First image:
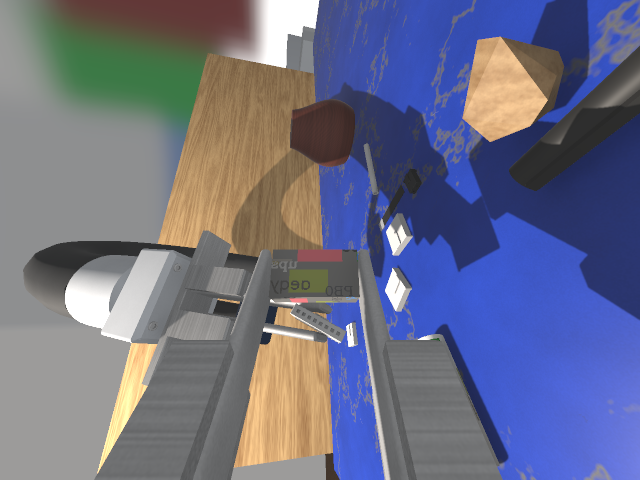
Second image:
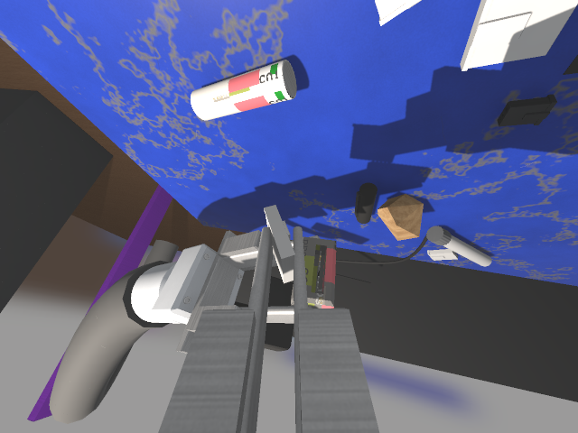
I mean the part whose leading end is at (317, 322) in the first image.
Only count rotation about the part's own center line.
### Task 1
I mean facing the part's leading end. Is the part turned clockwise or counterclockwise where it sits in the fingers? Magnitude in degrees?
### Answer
18.5° clockwise

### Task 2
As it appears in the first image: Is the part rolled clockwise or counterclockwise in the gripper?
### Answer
Clockwise

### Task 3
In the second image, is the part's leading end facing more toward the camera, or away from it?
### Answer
Away

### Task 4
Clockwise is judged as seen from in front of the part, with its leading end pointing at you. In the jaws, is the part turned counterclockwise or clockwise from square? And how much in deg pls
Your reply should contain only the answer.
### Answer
18.5° clockwise

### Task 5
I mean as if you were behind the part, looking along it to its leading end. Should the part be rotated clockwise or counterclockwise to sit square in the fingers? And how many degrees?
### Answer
18.5° clockwise
